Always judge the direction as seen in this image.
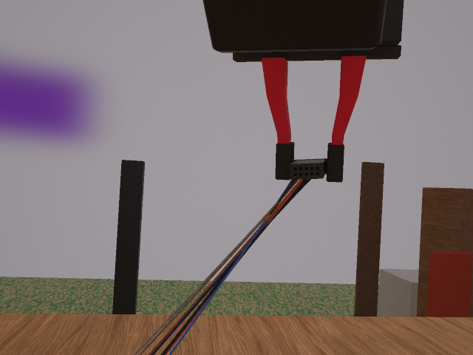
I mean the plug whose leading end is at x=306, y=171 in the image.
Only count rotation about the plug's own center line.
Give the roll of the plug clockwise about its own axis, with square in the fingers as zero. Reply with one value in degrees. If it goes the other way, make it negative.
-4.5

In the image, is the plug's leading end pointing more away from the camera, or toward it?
toward
